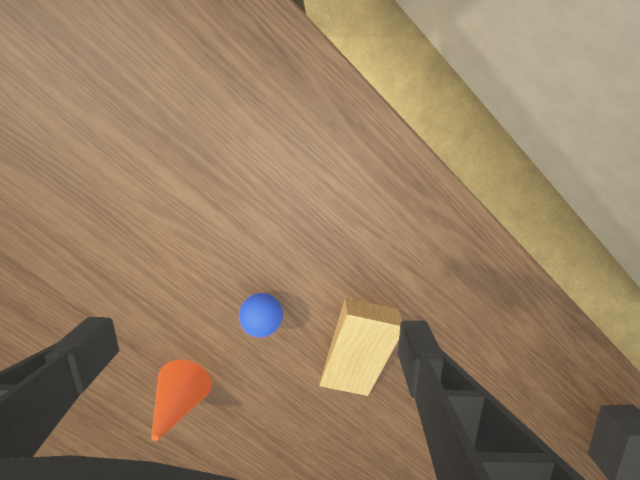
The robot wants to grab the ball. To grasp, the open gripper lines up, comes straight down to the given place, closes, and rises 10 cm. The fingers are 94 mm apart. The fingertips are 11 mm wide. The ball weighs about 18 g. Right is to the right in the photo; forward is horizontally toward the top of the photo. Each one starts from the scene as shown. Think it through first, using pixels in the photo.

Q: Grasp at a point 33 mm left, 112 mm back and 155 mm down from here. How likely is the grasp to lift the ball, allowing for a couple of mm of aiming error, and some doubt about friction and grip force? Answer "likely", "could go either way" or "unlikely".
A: Open fingertips: [206, 337] and [314, 339]
Their height above the table: 32 mm
Way in: clear.
The fingers overlap it by 4 mm from their tips.
They meet a corner or a slope.
That's too steep for friction to hold.
Answer: unlikely

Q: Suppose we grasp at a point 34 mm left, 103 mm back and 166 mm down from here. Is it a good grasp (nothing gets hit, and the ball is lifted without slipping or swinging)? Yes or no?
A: Open fingertips: [207, 322] and [313, 323]
Their height above the table: 21 mm
Way in: clear.
The fingers overlap it by 18 mm from their tips.
Width at the pads: 37 mm
Once gripped, the pads press on it about 10° from head-on.
Weight: about 18 g
Center of mass: [261, 314], 7 mm horizontally from the middle of where it's gripped
The pads can hold that.
Answer: Yes

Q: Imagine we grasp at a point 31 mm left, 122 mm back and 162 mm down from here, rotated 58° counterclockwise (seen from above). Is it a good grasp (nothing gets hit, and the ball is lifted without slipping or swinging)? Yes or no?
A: Open fingertips: [240, 377] and [290, 303]
Their height above the table: 24 mm
Way in: clear.
The fingers overlap it by 11 mm from their tips.
They only catch its edge, so the first finger pushes it aside.
Answer: No
